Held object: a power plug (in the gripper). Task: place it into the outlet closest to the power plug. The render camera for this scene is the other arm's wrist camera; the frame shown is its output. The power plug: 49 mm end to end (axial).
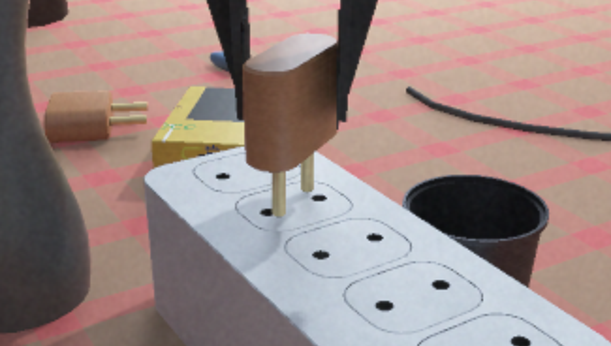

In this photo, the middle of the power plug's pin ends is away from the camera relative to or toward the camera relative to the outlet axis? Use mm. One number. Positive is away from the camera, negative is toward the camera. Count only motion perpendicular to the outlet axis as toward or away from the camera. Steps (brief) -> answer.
Leading end at x=293, y=202, outlet at x=293, y=205
Gap along the axis ≈ 1.2 mm
Pushed straight in, it lands at x=293, y=205
Its miss has a component of 0.3 px toward the camera
Scale that way ≈ 1.44 px/mm
Offset = 0.3 / 1.44 = 0.2 mm
Final answer: -0.2
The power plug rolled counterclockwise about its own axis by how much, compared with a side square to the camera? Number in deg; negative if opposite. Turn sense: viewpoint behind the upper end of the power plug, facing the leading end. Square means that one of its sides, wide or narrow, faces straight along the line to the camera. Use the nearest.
-28
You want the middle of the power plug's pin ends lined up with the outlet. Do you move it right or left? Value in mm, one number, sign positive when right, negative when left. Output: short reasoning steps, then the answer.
Leading end at x=293, y=202, outlet at x=293, y=205
Gap along the axis ≈ 1.2 mm
Pushed straight in, it lands at x=293, y=205
Its miss has a component of 0.4 px left
Scale that way ≈ 3.15 px/mm
Offset = 0.4 / 3.15 = 0.1 mm
Final answer: 0.1
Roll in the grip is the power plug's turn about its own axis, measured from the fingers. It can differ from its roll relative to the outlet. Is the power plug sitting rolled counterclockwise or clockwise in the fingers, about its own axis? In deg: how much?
Clockwise, 26°
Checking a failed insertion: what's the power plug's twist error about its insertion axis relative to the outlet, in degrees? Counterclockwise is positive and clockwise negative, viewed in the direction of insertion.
31°
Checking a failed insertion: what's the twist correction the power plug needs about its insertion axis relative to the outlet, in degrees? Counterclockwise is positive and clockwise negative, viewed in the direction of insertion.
-31°
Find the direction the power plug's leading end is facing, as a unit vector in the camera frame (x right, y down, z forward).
[-0.02, 0.89, 0.46]
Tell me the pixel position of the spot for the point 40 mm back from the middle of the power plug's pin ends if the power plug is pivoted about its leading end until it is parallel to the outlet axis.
x=292, y=82
